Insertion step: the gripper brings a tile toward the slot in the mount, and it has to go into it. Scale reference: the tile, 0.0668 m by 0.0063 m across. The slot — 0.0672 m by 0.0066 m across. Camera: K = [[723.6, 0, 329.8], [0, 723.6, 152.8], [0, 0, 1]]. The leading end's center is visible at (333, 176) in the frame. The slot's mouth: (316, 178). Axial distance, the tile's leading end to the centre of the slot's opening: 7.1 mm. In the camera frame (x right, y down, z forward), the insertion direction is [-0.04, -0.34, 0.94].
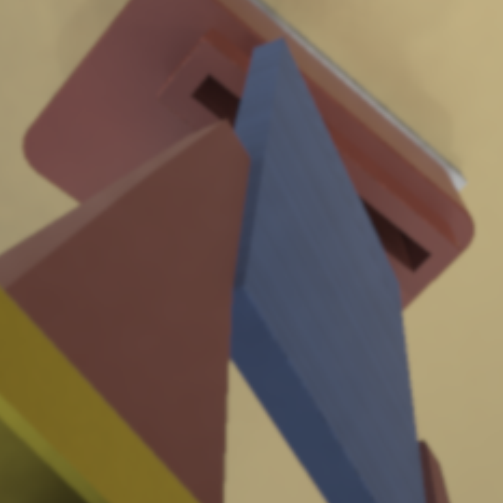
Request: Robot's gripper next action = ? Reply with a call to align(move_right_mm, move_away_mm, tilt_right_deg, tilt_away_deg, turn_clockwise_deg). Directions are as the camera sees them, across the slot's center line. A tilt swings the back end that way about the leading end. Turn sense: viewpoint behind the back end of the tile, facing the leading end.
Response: align(-3.7, 3.0, 4, -10, -26)

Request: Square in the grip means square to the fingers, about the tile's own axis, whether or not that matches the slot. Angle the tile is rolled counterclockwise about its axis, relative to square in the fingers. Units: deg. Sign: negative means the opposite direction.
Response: -3.2

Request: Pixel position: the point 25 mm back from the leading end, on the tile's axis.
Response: (333, 248)

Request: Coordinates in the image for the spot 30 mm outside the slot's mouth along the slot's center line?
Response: (321, 238)

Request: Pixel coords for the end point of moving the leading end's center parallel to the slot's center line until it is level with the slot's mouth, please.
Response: (332, 165)

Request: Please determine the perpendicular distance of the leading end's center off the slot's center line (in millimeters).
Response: 4.8
